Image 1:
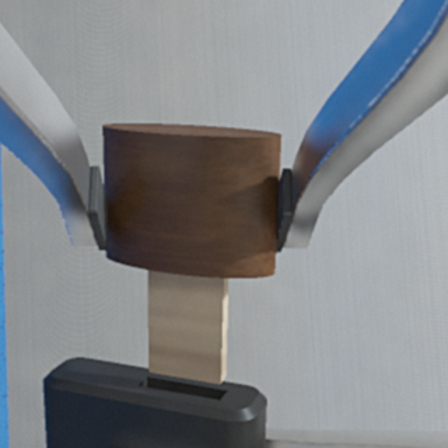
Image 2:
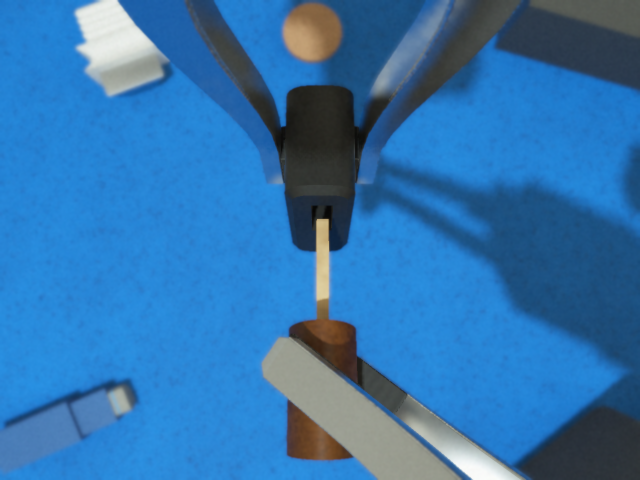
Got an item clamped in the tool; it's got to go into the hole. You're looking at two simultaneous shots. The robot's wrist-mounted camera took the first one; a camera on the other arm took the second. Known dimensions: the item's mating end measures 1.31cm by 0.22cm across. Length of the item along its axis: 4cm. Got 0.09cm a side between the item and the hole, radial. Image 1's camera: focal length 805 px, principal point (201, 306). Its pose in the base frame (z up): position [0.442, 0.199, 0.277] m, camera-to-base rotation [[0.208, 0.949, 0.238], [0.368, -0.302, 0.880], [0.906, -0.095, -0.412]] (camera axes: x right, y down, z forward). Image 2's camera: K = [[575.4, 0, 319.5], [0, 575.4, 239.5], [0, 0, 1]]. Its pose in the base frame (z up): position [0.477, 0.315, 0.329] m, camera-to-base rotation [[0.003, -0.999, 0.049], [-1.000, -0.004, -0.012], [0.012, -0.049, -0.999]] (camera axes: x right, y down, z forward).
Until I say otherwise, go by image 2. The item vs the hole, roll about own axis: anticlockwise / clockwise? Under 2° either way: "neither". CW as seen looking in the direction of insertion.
neither
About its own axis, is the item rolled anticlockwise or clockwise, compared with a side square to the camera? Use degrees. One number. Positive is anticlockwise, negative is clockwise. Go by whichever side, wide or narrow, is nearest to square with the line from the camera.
0
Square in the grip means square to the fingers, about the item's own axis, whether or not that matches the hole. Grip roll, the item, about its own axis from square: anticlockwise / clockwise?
Clockwise
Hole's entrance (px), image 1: (182, 388)
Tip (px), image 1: (186, 375)
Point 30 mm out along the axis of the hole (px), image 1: (183, 213)
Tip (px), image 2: (322, 229)
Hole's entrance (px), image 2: (322, 218)
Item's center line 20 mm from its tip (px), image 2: (322, 334)
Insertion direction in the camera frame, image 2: [0.00, -0.96, 0.29]
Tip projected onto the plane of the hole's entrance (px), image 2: (322, 217)
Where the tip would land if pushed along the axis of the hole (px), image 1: (186, 388)
